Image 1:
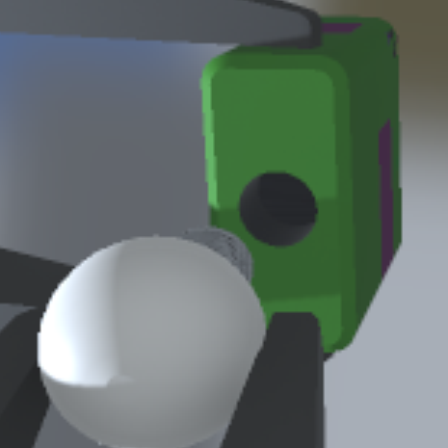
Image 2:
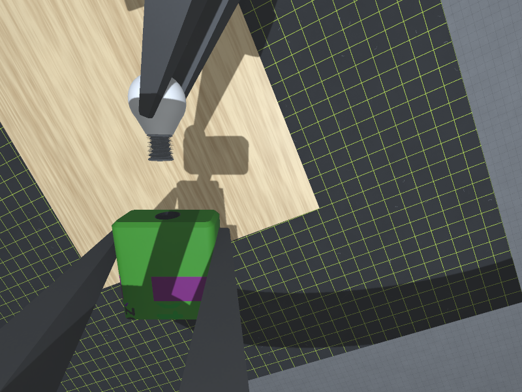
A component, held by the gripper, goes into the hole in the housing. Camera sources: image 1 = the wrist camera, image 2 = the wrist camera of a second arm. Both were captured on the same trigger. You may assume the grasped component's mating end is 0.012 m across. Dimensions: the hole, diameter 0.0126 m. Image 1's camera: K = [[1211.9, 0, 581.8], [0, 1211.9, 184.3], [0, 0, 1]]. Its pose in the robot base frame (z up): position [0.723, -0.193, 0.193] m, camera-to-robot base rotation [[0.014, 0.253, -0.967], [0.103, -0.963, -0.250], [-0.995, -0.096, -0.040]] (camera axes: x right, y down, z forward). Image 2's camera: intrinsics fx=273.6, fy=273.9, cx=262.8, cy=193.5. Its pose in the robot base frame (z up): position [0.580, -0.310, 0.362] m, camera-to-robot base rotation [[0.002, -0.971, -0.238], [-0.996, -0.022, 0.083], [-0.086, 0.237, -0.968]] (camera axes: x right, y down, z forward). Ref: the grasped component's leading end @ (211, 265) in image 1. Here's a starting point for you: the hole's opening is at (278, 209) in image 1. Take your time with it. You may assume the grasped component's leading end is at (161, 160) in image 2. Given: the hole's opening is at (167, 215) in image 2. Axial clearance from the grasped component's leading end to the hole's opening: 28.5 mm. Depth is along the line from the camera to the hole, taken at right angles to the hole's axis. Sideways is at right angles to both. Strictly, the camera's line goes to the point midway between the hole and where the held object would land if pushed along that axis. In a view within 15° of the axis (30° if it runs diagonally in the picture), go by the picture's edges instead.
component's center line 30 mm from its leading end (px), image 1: (147, 355)
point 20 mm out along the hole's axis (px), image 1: (243, 247)
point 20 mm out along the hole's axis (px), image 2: (164, 176)
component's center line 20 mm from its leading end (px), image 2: (158, 116)
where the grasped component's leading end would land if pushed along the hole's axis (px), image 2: (166, 216)
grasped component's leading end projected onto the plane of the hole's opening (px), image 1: (264, 209)

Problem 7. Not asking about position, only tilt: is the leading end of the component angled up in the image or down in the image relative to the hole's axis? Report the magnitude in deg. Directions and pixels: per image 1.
up, 1°

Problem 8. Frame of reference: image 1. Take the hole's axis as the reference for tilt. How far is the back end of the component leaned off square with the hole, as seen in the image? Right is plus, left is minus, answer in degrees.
3°

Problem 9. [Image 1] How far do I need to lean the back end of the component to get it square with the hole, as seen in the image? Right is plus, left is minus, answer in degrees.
-3°
